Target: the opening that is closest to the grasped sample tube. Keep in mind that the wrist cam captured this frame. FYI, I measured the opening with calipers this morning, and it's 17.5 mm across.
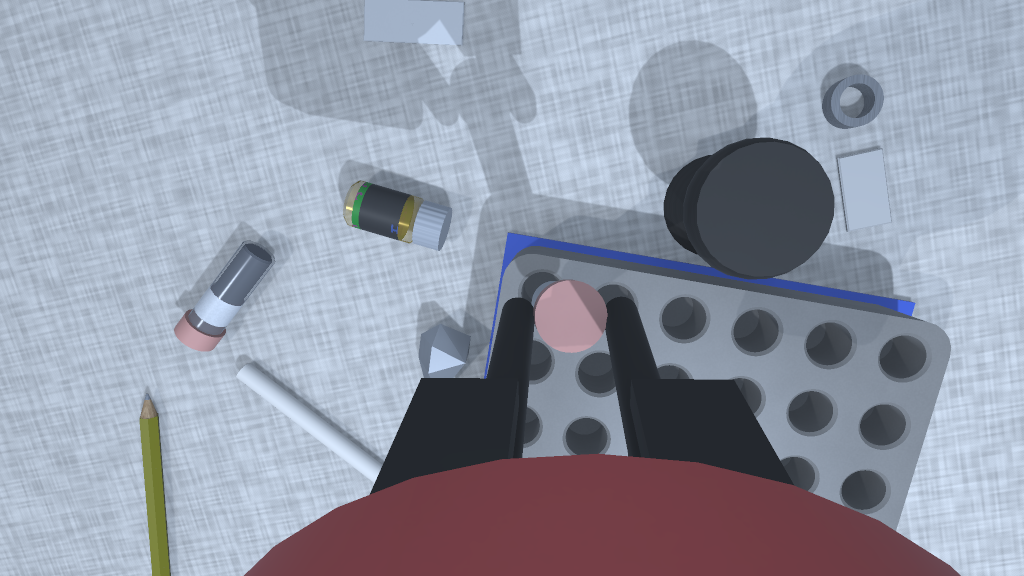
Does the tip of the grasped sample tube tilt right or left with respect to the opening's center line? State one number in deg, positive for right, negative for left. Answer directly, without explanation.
-5

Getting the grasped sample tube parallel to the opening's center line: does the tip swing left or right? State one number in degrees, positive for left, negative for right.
-5

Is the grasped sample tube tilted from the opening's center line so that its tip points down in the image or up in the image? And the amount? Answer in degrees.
7 degrees down

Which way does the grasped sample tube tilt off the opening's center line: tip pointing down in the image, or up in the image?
Down
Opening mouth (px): [542, 293]
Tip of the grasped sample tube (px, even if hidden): [553, 303]
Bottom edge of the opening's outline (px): [542, 314]
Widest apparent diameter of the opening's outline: 43 px
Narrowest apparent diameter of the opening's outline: 42 px
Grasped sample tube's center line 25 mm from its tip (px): [560, 308]
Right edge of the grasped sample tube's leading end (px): [574, 303]
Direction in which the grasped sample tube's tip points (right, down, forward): [-0.01, -0.04, 1.00]
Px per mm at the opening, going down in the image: 2.4

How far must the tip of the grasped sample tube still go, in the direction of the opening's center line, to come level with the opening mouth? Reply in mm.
Can't tell exactly when looking along the axis: about 7 to 31 mm. A look from the side would help.
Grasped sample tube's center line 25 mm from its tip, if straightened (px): [553, 317]
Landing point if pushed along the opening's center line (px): [554, 294]
